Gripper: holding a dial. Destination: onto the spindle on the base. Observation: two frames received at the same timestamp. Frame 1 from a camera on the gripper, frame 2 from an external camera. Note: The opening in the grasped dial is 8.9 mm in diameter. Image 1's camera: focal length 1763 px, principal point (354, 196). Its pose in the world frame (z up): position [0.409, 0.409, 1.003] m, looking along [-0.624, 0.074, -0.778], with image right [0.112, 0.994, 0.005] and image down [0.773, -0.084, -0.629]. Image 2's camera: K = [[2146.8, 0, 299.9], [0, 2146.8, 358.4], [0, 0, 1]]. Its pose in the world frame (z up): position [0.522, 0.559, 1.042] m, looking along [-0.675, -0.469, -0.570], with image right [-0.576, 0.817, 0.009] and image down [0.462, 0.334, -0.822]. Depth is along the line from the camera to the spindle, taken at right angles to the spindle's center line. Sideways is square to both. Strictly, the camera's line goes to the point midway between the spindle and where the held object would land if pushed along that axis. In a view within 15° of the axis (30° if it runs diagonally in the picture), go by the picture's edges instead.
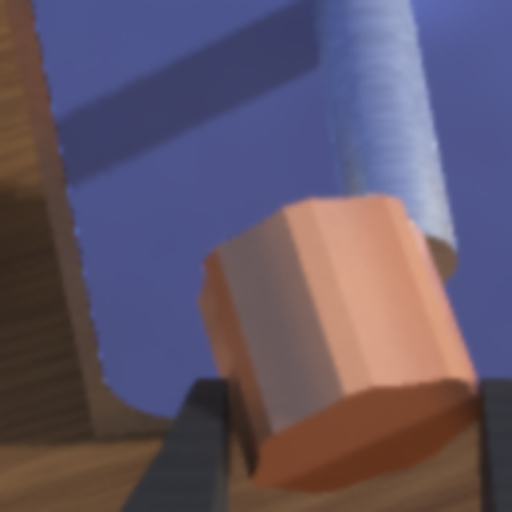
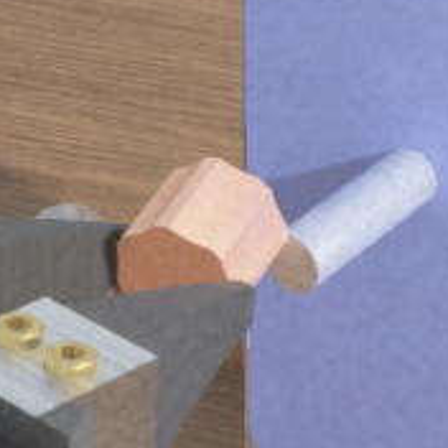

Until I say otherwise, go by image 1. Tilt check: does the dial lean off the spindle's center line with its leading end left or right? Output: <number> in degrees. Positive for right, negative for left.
-10
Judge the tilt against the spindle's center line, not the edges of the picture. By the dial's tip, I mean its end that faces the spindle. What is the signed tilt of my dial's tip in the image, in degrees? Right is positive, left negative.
-10°
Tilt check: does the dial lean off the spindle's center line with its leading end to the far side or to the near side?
near side
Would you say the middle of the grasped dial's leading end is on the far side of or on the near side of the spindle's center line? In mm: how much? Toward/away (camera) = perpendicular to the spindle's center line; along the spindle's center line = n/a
near side, 7.6 mm
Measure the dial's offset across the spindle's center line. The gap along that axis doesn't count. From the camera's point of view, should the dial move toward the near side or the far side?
Toward the far side.
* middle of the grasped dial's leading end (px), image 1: (307, 256)
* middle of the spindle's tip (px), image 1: (403, 266)
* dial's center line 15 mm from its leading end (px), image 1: (368, 438)
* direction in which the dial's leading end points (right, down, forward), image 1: [-0.30, -0.83, 0.48]
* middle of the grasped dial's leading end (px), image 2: (227, 211)
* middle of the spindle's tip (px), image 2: (291, 264)
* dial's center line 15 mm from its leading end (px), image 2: (175, 282)
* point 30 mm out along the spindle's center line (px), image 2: (148, 371)
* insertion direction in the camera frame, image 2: [0.58, -0.46, 0.67]
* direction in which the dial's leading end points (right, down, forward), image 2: [0.41, -0.63, 0.66]
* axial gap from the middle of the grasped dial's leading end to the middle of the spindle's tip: 3.4 mm
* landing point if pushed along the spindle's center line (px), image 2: (242, 200)
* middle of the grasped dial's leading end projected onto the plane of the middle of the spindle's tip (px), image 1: (303, 220)
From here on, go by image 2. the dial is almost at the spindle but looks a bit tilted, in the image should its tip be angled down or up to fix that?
its tip should be angled down.
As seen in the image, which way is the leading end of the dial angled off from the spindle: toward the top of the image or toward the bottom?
top
